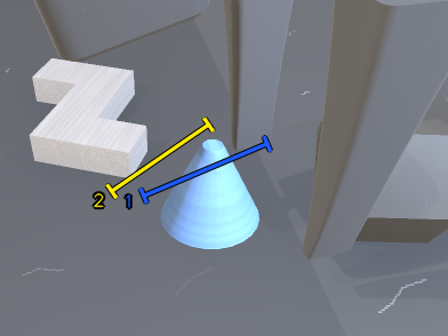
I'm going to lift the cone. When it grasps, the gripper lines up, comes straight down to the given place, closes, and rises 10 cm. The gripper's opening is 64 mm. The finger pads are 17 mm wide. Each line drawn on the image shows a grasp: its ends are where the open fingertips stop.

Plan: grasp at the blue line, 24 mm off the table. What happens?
It's held firmly, and lifts cleanly.
